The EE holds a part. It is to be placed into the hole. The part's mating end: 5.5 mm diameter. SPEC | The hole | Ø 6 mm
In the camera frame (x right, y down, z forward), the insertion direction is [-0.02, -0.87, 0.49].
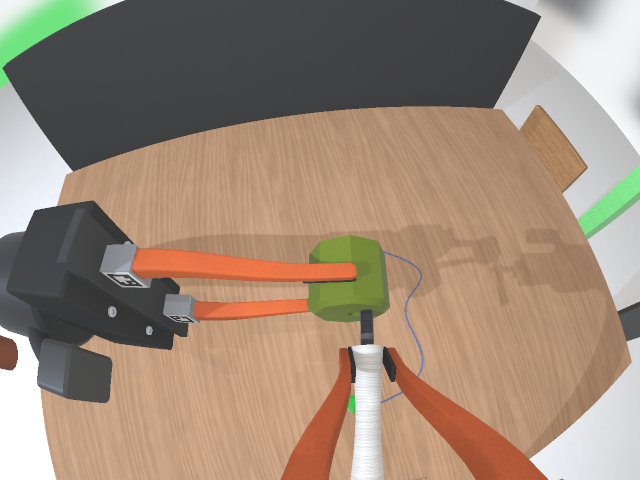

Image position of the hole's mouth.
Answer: (354, 314)

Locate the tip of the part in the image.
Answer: (366, 311)

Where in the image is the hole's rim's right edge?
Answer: (361, 313)

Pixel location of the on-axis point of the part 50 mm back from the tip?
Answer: (367, 430)

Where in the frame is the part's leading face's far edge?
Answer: (366, 312)

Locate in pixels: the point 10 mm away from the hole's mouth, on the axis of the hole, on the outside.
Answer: (355, 336)

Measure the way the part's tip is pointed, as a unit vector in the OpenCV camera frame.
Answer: [0.01, -0.88, 0.47]

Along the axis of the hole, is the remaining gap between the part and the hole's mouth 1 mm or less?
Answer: yes

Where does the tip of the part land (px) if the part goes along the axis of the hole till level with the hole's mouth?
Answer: (366, 310)

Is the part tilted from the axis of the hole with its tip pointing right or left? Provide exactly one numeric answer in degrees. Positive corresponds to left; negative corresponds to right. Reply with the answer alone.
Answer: -1.9

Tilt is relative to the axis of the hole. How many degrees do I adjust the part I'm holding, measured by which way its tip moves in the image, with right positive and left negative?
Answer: -1.9°

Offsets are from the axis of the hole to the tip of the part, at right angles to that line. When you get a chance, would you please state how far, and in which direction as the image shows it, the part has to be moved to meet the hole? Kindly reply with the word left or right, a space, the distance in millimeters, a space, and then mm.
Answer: left 5.2 mm

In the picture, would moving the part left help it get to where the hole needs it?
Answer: Yes

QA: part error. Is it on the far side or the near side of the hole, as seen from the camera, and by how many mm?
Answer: Near side, 4.5 mm

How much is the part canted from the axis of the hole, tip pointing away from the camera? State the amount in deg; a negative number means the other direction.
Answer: -0.8
